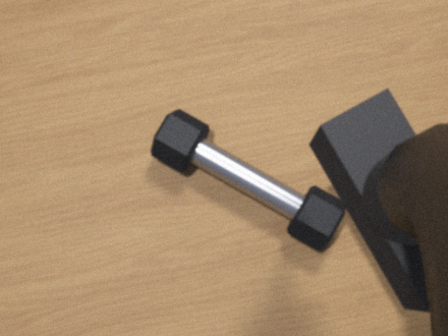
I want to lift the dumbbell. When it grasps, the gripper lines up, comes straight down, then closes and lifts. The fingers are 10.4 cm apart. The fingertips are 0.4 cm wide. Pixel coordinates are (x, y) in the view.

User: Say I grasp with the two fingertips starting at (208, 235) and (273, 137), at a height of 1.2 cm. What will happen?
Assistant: It's held firmly, and lifts cleanly.
